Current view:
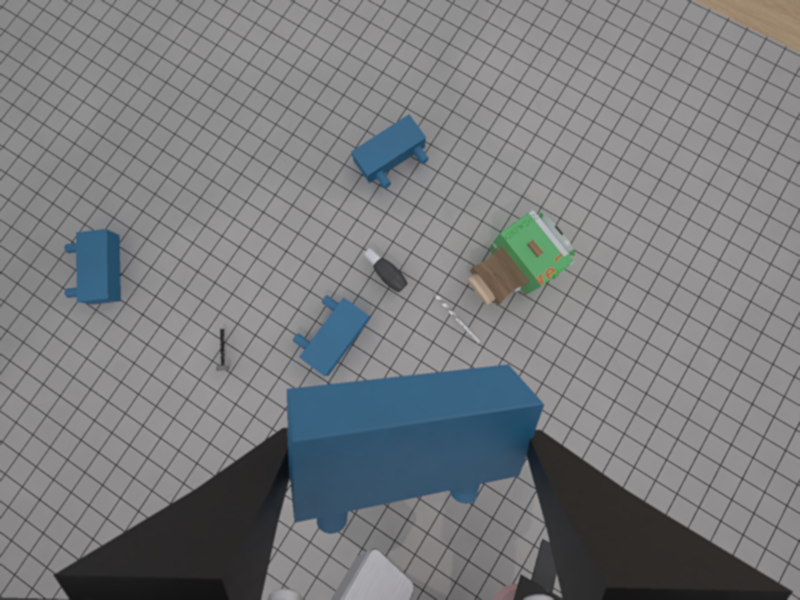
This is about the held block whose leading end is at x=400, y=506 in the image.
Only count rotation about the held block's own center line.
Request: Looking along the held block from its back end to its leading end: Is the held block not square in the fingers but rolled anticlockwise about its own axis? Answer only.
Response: yes
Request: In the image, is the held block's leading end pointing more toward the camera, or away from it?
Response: away
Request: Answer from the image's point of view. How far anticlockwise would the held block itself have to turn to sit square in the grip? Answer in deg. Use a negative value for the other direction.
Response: -19
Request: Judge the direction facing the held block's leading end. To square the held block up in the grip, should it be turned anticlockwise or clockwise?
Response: anticlockwise
